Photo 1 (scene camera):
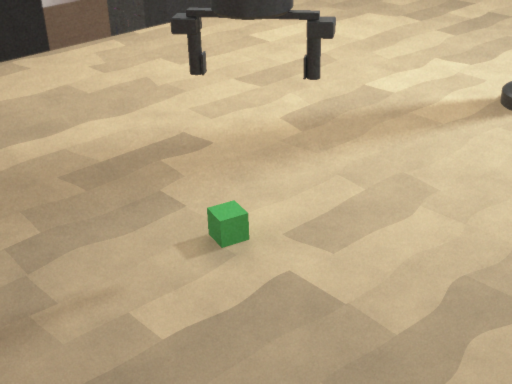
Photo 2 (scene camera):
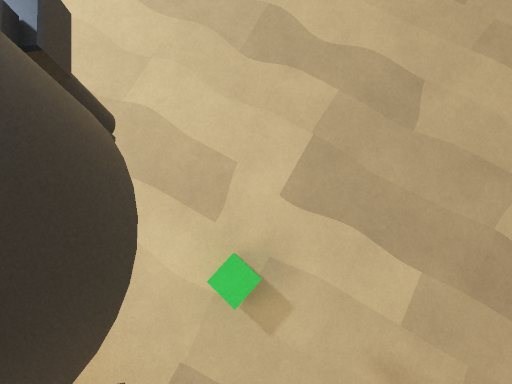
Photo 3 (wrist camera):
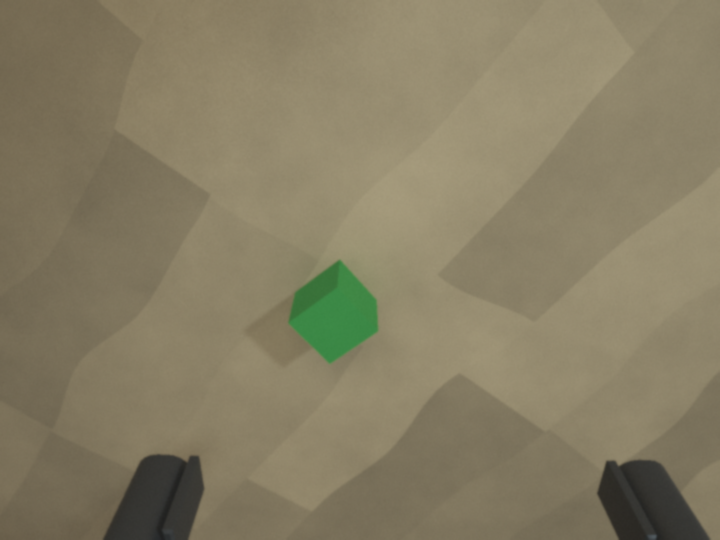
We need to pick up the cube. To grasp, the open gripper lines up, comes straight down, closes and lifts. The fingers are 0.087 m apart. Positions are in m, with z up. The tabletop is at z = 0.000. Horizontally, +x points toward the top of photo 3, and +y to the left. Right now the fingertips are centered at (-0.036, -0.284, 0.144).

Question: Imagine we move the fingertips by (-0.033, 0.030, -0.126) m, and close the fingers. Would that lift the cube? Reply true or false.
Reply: true

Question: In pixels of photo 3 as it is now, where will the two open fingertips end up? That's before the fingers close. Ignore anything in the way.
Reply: (218, 309) and (410, 311)
